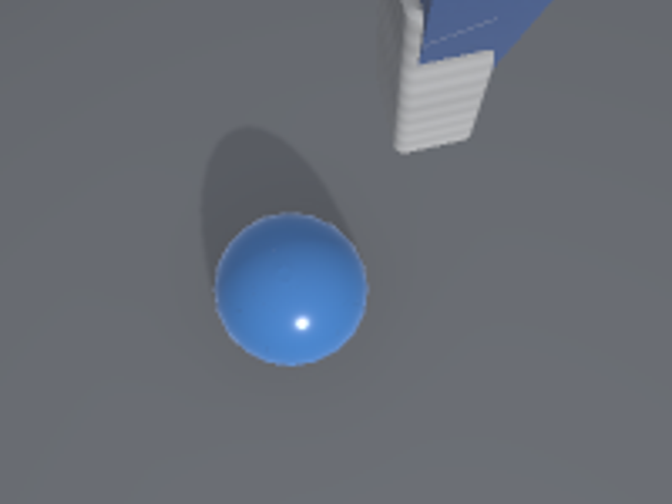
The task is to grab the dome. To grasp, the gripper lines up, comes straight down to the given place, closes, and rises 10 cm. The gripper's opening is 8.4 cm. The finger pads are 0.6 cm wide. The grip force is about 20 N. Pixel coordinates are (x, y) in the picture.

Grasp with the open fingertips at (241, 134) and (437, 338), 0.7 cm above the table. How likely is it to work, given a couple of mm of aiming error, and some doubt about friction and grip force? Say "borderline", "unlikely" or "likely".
unlikely
